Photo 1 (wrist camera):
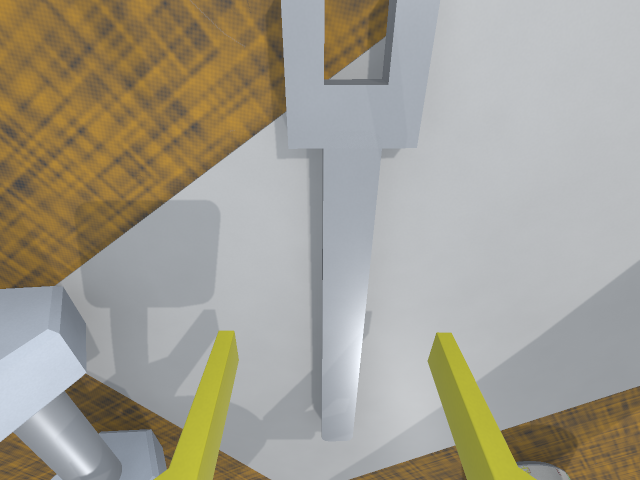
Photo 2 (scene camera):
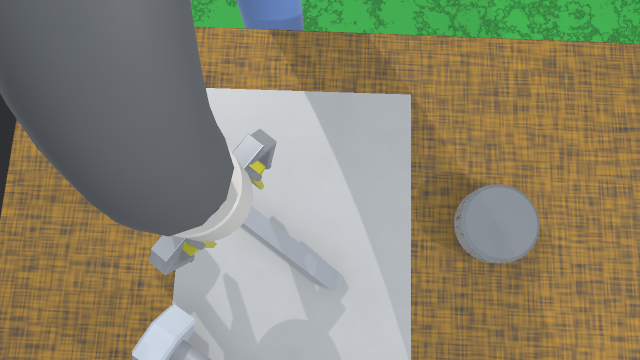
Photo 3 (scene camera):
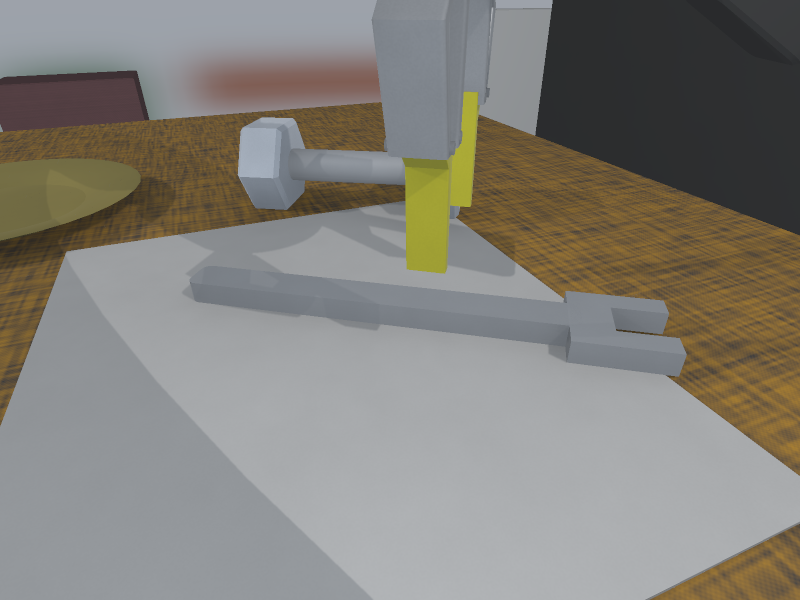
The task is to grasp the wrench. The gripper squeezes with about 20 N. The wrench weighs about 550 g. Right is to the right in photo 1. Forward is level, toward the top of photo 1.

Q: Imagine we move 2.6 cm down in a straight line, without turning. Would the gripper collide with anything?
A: No
